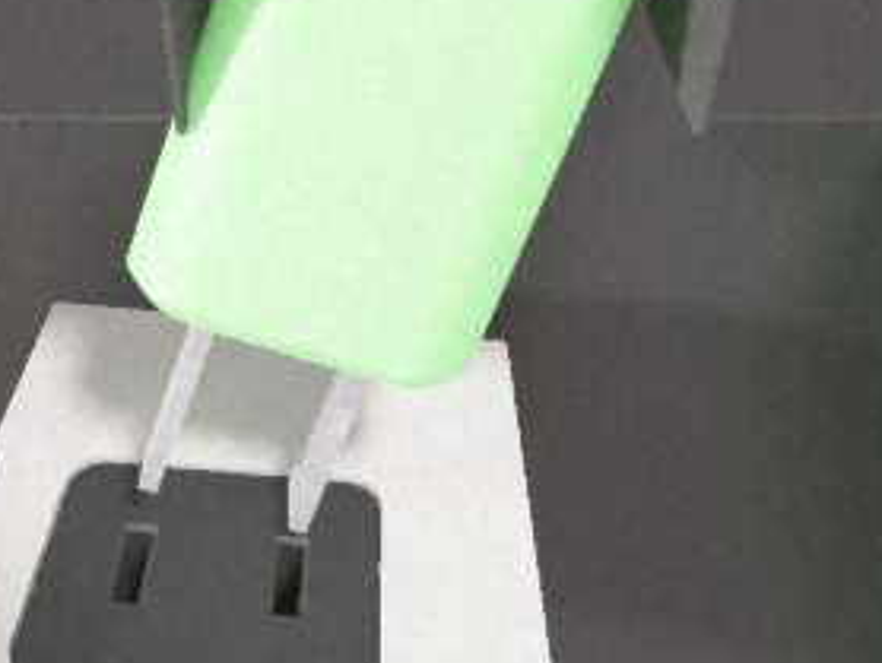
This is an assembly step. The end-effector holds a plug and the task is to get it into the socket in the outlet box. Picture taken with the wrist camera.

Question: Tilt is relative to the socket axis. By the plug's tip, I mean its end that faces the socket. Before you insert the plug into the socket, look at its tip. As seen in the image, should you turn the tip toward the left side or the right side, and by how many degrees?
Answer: The right side, 16 degrees

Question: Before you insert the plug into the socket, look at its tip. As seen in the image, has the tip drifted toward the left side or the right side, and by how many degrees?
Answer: The left side, 16 degrees

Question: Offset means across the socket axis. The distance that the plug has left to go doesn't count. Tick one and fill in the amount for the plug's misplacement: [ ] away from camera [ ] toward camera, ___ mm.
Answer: Away from camera, 5 mm

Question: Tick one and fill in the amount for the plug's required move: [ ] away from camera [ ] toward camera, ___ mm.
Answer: Toward camera, 5 mm

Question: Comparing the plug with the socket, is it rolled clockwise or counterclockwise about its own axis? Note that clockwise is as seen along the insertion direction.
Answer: counterclockwise

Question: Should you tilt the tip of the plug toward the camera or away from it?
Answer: away

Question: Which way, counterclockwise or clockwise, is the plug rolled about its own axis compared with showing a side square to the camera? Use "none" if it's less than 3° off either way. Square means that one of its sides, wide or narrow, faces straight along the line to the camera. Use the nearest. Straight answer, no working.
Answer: counterclockwise
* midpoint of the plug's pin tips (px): (224, 490)
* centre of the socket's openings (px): (211, 568)
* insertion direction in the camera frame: [-0.09, 0.87, 0.48]
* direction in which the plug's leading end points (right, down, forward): [-0.35, 0.89, 0.29]
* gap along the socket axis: 3 mm
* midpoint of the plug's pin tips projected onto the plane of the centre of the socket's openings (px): (222, 518)
